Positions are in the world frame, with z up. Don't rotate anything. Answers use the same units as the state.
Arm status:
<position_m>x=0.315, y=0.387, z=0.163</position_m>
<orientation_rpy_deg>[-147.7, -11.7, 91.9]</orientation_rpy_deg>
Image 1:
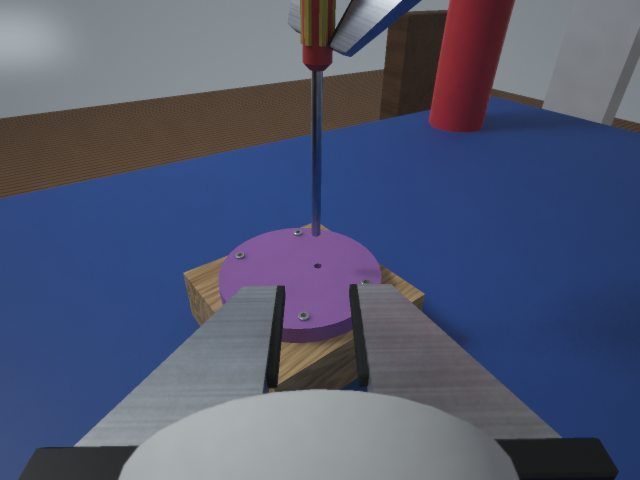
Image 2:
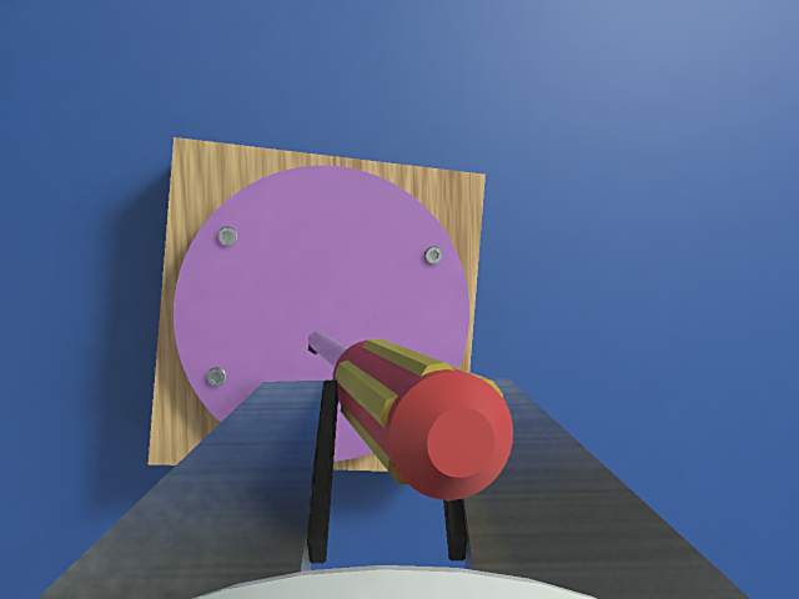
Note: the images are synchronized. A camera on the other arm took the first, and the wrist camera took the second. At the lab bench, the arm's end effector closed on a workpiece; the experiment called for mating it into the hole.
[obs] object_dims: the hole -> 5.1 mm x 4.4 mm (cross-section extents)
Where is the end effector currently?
x=0.315, y=0.387, z=0.163

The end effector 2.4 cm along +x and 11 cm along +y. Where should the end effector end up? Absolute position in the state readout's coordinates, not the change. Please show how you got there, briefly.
Now at x=0.315, y=0.387, z=0.163
Move by x=0.024, y=0.110, z=0.000
x: 0.315 + 0.024 = 0.339
y: 0.387 + 0.110 = 0.497
z: 0.163 + 0.000 = 0.163
Answer: x=0.339, y=0.497, z=0.163
